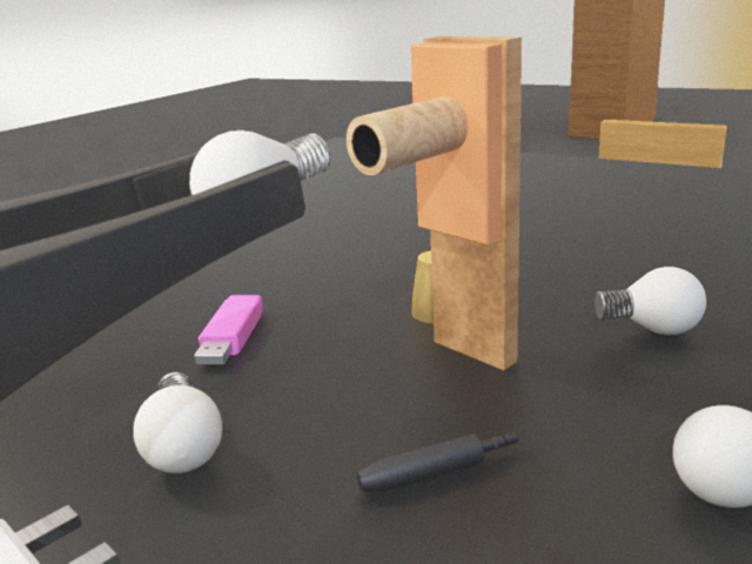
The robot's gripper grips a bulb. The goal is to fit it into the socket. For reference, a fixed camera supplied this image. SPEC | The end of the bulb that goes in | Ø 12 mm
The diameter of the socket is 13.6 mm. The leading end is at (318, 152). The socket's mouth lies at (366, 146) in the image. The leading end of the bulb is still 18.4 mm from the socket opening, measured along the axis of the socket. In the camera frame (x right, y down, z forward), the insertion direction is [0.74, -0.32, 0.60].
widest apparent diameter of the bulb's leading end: 40 px
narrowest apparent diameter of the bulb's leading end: 23 px
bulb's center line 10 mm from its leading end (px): (292, 162)
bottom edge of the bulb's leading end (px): (324, 171)
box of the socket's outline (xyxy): [351, 124, 381, 167]
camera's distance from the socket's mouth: 22.8 cm
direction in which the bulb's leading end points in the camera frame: [0.71, -0.40, 0.58]
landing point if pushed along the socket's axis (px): (364, 140)
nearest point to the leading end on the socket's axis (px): (320, 158)
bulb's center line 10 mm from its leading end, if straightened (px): (291, 159)
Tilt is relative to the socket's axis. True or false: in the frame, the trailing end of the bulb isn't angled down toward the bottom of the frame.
False
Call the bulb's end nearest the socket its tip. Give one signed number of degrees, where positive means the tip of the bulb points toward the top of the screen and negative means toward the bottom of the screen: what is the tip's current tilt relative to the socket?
5.1
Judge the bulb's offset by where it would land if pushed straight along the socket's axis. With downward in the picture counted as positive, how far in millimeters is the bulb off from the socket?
-1.9 mm
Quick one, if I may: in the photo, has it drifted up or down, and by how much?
Up, 1.9 mm
